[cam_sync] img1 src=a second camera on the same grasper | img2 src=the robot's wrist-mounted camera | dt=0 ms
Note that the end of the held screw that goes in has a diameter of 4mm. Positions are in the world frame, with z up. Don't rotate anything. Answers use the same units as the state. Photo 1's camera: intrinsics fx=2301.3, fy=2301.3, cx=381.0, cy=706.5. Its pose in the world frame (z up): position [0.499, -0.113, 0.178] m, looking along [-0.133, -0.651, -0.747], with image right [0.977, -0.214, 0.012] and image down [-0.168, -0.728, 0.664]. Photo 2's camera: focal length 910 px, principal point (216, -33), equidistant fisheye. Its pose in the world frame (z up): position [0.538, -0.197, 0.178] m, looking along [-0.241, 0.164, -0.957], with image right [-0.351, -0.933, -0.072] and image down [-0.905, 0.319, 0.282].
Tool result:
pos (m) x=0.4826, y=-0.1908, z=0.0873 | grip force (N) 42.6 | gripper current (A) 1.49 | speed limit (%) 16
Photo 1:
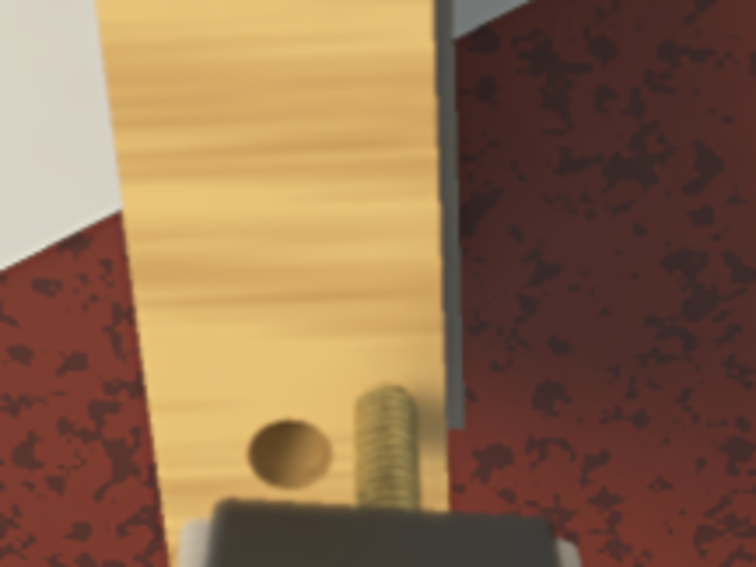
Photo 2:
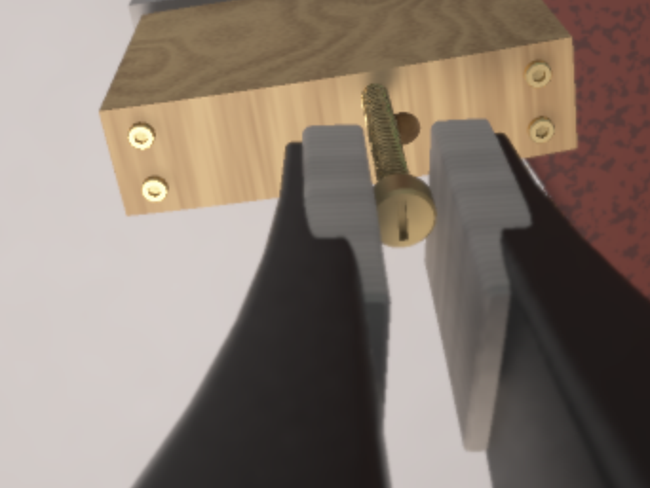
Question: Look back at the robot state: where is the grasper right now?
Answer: x=0.4826, y=-0.1908, z=0.0873
